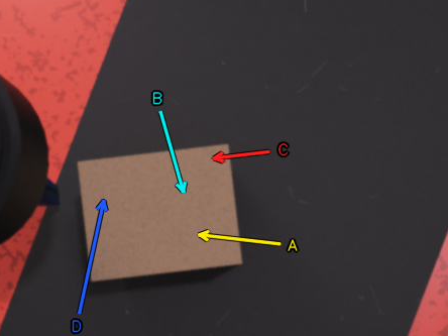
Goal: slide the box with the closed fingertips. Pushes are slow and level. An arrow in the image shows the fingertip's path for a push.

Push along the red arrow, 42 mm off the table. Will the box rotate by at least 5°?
Yes
